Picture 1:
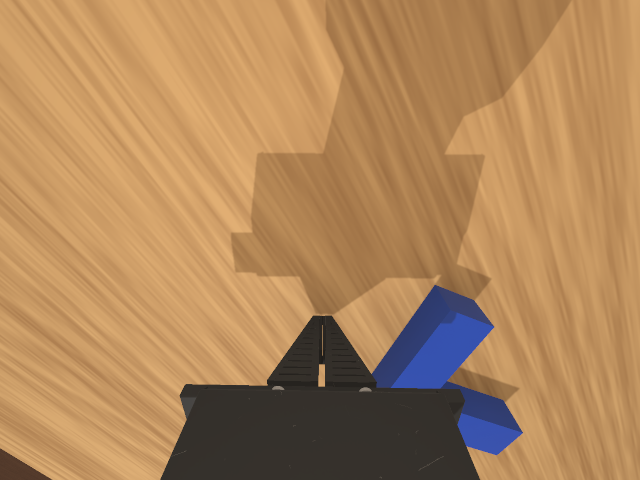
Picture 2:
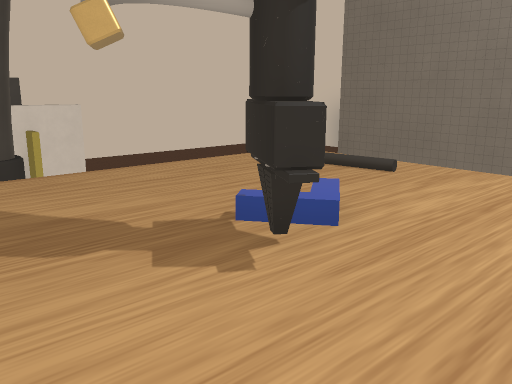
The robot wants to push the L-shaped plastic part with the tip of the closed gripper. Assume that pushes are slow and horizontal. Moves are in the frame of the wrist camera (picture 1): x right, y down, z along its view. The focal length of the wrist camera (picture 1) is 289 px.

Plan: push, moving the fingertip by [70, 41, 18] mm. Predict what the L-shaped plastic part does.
It slides along with almost no turn.
